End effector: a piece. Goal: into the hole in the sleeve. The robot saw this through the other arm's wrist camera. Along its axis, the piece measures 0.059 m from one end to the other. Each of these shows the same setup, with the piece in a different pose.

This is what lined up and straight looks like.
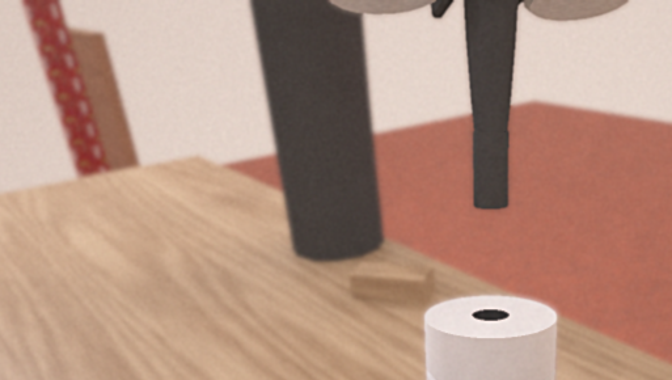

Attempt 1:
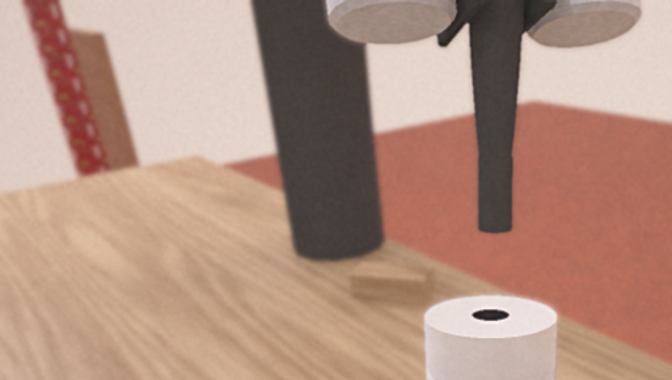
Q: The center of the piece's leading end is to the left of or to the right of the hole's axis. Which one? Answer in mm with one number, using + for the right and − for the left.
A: 0.5
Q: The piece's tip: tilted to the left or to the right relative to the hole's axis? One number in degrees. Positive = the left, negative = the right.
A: 0
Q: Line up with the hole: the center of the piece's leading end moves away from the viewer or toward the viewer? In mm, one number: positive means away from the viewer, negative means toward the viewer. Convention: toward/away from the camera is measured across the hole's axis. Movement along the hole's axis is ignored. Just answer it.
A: -1.0

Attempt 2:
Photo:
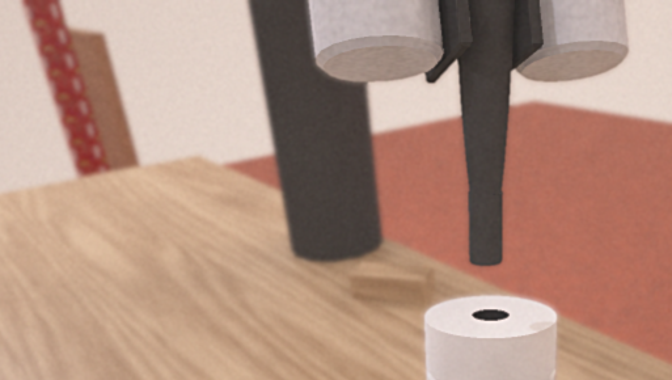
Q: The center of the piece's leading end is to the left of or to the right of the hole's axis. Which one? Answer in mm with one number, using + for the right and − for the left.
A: -0.5
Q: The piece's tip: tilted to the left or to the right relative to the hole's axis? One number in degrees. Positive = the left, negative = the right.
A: 0
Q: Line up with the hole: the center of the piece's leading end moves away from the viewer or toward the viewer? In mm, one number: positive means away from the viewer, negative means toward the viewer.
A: -1.2

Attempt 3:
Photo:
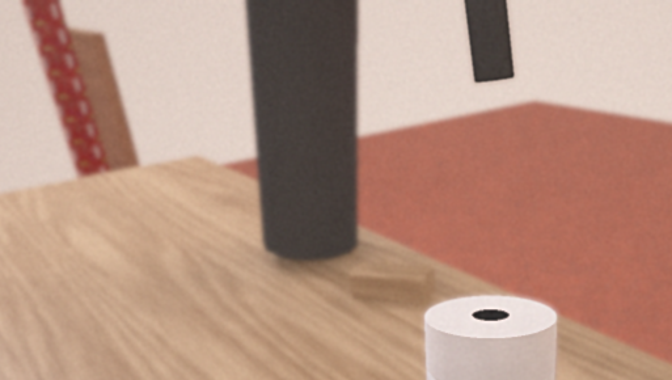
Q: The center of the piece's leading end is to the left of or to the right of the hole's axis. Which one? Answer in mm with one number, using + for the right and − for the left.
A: 0.4
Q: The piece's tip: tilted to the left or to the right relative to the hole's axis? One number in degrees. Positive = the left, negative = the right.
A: -7
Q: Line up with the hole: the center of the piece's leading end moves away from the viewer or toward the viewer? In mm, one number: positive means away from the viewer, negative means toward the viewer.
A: 5.9
